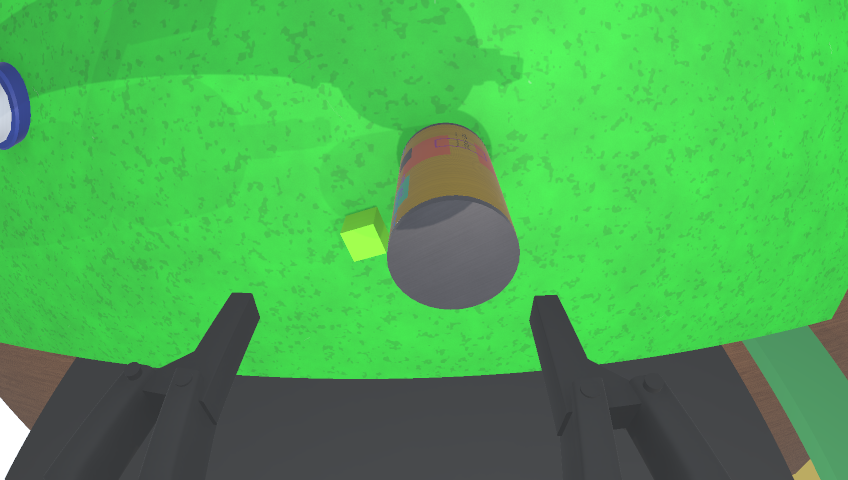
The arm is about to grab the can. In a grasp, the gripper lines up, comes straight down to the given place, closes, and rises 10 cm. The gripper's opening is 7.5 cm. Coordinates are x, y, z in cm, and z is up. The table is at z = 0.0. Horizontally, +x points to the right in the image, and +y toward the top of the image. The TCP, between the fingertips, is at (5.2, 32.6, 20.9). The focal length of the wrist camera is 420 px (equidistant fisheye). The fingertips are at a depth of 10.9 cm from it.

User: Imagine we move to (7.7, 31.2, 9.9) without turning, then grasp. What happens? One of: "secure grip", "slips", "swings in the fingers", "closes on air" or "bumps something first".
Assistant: slips

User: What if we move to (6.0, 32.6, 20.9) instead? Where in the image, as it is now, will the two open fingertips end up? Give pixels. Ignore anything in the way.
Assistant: (282, 307) and (559, 308)

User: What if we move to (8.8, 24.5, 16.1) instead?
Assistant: (402, 367) and (556, 364)

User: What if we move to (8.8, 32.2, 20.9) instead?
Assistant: (386, 321) and (645, 314)

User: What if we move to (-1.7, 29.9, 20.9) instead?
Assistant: (114, 347) and (294, 368)
